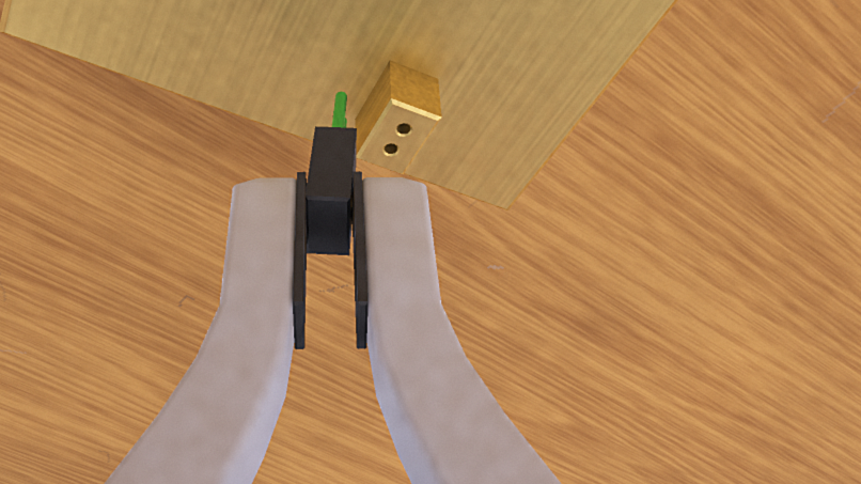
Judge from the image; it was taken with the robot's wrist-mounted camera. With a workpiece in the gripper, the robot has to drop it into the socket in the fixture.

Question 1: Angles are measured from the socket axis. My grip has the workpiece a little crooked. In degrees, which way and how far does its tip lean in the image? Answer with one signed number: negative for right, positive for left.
-3°

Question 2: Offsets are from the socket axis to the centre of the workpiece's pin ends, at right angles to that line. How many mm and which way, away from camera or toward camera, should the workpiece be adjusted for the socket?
6 mm away from the camera.

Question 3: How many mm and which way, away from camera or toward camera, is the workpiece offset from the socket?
6 mm toward the camera.

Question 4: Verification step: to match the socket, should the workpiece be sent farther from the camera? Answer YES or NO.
YES

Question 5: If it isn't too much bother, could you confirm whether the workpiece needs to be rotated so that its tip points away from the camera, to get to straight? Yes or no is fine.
No

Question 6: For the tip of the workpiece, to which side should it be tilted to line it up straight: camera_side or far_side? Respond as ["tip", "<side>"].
["tip", "camera_side"]

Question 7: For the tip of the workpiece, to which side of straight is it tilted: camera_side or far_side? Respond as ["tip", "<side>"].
["tip", "far_side"]

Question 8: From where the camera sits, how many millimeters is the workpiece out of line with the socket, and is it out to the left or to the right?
7 mm, to the left

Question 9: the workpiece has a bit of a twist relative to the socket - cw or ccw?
ccw

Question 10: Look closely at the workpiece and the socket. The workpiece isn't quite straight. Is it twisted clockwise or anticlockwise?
anticlockwise

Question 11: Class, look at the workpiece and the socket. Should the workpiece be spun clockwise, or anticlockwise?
clockwise
